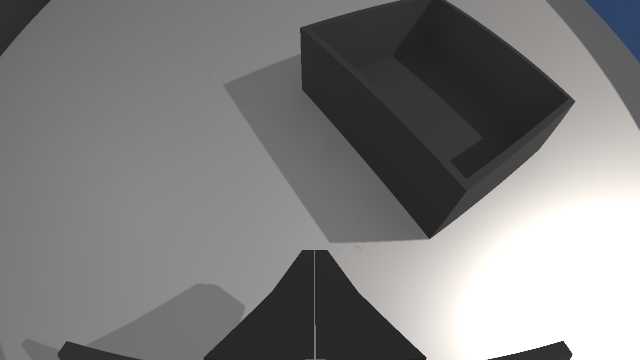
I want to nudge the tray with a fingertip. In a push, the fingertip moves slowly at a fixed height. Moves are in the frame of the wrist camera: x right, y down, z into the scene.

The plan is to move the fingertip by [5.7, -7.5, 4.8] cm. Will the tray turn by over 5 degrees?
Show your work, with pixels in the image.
The push goes from [314, 268] to [427, 95].
In the image, it goes mostly up.
The center of mass is at [434, 97]. Projected to the push's height, it's at [444, 71].
The push's line passes through the center of mass.
Pushing up, through the center of mass, slides it with almost no turn.
Answer: No.

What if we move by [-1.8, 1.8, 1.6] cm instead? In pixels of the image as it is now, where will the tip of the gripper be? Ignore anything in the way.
[271, 298]

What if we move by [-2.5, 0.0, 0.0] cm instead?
[245, 267]
